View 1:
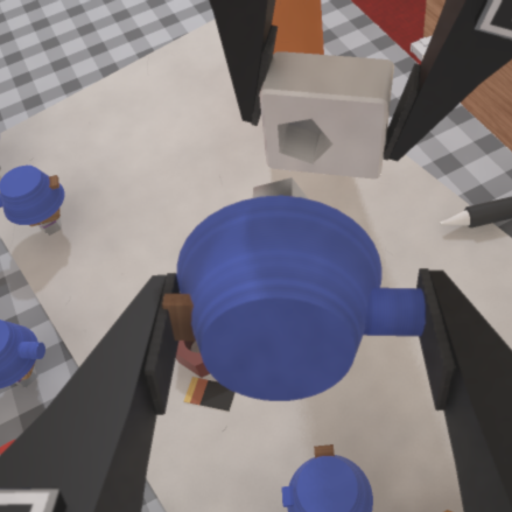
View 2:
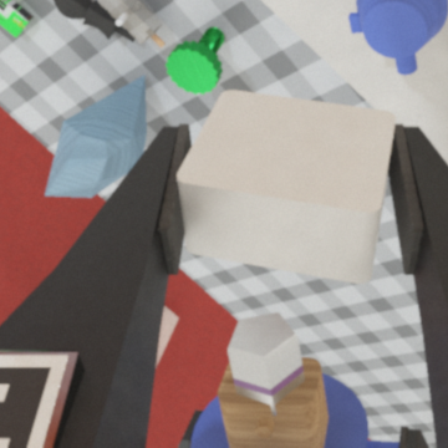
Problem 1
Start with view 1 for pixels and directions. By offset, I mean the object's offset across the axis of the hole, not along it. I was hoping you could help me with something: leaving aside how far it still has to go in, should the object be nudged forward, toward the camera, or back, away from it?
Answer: back
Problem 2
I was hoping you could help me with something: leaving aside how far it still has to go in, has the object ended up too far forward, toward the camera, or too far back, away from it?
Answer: forward
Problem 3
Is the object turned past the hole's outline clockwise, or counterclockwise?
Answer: clockwise
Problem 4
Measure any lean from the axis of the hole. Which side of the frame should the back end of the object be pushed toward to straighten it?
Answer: Left
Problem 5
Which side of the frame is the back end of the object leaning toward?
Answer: Right
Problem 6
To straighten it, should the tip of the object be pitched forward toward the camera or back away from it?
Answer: The tip should be pitched forward toward the camera.
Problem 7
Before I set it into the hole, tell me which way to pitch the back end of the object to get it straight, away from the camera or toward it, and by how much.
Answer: Away from the camera by 15°
